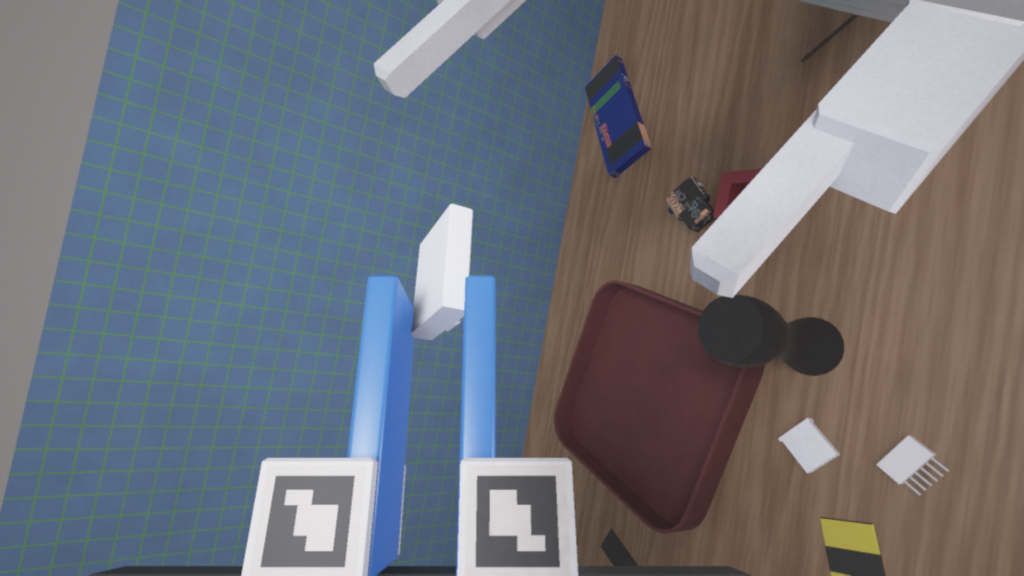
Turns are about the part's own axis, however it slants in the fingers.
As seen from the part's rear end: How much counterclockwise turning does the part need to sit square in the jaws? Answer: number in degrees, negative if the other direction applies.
26
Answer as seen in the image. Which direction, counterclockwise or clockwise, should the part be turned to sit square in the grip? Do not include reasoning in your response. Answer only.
counterclockwise
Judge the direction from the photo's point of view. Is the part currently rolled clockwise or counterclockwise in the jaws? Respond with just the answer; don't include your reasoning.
clockwise
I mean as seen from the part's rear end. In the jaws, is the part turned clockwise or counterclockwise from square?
clockwise
